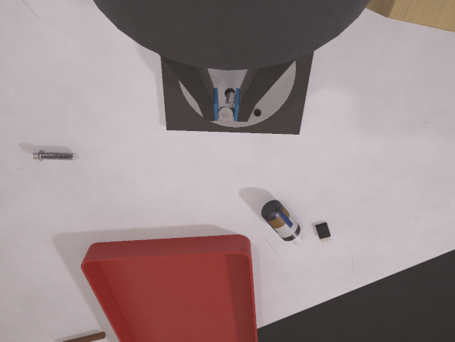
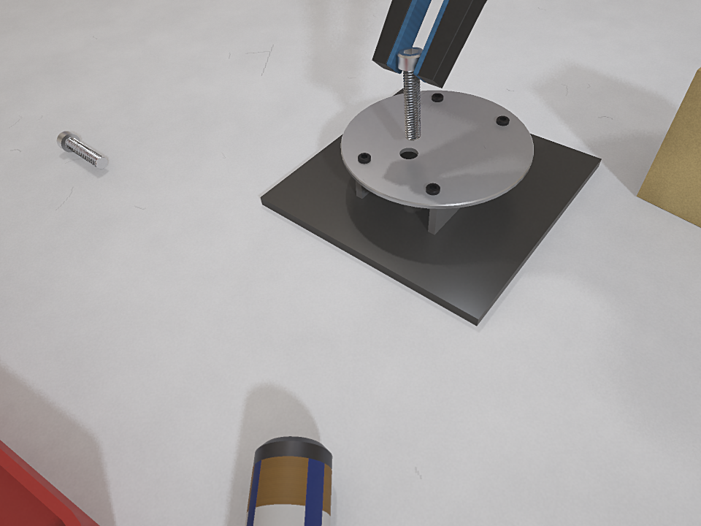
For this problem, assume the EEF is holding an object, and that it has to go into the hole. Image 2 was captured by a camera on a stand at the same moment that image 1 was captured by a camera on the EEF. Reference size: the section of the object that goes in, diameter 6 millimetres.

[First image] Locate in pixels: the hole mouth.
(229, 93)
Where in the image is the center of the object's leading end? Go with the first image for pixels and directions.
(231, 96)
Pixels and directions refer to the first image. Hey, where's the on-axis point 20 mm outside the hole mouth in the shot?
(229, 105)
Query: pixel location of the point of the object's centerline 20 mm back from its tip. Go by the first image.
(228, 107)
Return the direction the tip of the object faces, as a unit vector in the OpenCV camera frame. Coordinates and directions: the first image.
[0.11, -0.51, 0.85]
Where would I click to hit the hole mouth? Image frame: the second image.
(408, 153)
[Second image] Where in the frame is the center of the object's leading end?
(412, 137)
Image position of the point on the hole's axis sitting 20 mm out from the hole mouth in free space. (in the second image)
(410, 107)
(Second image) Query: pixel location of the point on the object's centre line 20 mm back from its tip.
(411, 85)
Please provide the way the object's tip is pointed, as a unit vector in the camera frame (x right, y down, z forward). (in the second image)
[0.10, 0.74, 0.67]
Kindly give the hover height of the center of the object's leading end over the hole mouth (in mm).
7.4
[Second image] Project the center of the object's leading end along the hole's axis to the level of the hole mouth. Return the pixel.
(412, 153)
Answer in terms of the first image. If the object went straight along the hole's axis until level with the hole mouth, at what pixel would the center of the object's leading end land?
(231, 92)
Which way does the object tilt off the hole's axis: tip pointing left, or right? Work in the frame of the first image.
Right
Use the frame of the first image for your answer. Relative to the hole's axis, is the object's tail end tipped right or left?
Left
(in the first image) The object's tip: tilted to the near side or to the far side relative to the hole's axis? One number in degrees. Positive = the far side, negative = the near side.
4.0
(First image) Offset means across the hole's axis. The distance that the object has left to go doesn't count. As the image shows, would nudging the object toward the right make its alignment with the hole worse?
Yes
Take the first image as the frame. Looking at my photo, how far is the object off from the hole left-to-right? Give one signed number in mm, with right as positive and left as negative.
+1.1 mm
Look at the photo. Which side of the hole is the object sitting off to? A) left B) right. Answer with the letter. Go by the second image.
B
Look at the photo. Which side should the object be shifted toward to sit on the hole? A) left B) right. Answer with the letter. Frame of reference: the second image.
A
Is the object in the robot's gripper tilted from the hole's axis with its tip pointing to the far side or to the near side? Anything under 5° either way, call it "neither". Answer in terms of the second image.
Near side
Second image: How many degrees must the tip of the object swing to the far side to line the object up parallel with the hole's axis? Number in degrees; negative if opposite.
6.5
